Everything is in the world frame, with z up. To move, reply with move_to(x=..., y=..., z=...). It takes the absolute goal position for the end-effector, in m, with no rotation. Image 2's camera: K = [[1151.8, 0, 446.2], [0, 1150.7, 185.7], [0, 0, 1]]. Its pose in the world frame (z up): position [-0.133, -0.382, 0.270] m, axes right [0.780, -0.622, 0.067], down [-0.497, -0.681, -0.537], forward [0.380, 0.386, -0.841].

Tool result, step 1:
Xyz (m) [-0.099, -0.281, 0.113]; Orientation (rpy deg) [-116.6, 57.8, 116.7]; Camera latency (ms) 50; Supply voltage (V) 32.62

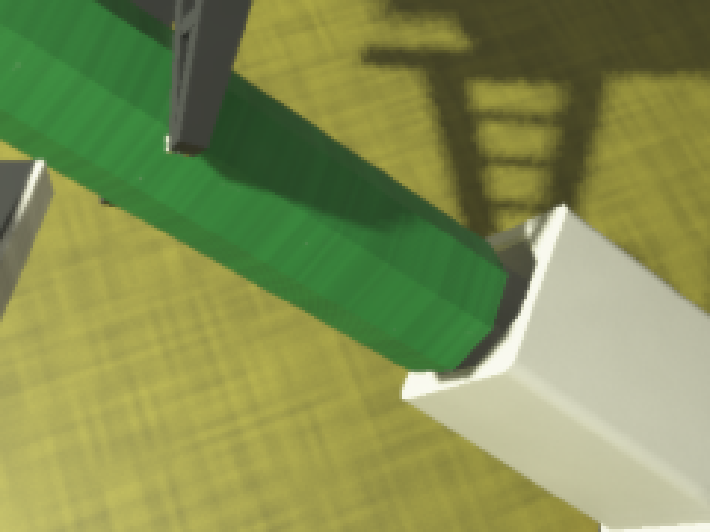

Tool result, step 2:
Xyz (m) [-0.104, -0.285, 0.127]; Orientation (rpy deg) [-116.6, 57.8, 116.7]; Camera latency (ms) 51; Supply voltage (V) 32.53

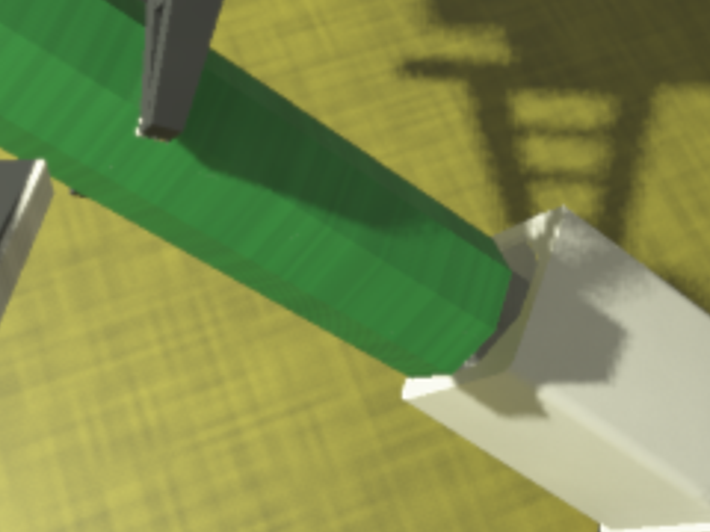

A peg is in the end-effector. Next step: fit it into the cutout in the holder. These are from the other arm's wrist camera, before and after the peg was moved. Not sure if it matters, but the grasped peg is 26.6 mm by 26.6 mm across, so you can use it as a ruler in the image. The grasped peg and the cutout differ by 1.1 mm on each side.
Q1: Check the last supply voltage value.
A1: 32.53 V
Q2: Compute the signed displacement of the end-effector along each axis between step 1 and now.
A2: [-0.005, -0.004, 0.014]
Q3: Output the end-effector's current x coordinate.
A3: -0.104
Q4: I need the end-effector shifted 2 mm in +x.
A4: move_to(x=-0.102, y=-0.285, z=0.127)
